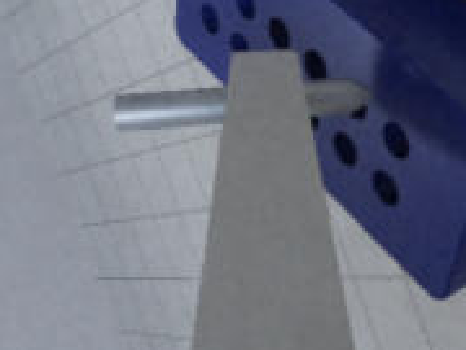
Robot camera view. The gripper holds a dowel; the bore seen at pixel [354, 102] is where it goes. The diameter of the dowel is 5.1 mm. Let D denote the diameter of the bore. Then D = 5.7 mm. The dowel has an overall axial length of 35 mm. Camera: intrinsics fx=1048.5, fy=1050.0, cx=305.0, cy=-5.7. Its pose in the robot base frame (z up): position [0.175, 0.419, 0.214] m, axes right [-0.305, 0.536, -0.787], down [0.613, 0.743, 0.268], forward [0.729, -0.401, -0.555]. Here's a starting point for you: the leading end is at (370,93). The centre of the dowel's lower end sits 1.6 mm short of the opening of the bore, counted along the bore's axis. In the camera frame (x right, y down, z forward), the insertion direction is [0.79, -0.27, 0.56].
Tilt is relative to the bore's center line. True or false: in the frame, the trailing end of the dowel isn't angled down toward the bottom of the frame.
True

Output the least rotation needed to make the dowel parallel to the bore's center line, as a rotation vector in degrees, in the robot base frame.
[-27, -18, 0]

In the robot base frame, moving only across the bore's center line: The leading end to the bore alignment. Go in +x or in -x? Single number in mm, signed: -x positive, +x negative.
-6.6

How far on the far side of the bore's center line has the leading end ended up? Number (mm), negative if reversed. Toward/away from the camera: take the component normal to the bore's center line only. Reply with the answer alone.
-6.9

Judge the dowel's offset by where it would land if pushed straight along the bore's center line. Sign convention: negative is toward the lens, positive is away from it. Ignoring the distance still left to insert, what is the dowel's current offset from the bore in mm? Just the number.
-6.9

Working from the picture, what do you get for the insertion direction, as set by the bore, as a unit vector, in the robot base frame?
[0.00, 0.00, -1.00]

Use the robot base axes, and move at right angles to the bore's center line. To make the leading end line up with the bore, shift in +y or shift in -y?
-y

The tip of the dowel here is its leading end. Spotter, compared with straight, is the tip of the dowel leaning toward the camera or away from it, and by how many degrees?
Toward the camera, 27.1°

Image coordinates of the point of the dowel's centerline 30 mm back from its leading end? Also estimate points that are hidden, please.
(152,110)

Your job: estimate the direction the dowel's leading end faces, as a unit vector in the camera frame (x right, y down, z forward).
[0.99, -0.07, 0.08]

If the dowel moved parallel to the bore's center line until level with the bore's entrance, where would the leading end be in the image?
(379,90)

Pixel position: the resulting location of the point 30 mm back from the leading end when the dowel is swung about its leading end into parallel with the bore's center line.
(186,172)

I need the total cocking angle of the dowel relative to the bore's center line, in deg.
32.4°
